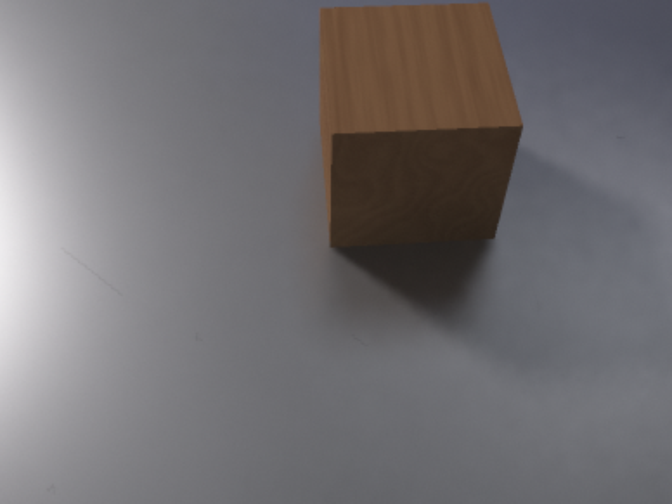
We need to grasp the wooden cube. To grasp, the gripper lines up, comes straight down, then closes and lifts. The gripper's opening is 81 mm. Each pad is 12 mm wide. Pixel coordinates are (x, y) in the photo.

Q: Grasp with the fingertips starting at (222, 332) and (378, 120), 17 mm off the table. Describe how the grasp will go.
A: A finger hits the wooden cube on the way in.
